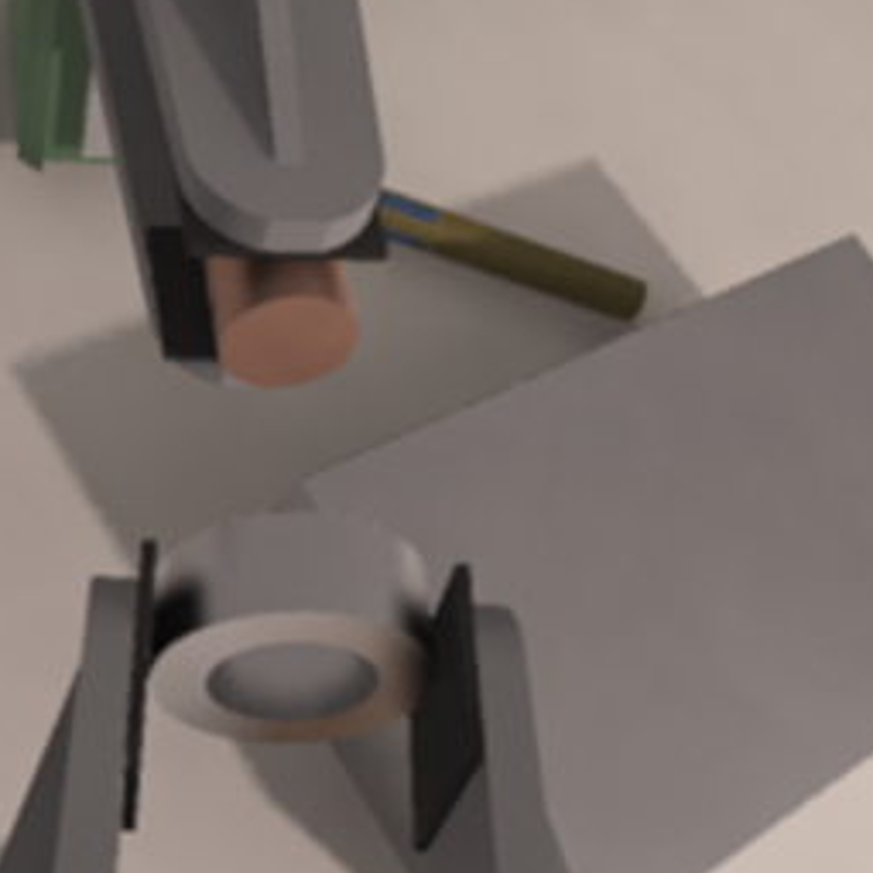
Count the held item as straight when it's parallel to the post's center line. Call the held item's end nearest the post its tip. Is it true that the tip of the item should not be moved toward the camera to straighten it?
No
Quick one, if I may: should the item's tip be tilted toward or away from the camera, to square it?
Toward
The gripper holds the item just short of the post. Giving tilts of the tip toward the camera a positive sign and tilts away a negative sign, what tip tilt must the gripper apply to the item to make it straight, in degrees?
+4°
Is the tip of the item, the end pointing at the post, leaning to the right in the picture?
Yes
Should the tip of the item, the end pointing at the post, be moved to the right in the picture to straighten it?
No
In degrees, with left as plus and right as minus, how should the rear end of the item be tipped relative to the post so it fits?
-6°
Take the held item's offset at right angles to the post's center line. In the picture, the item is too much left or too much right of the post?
Too much left
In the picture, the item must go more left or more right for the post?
More right
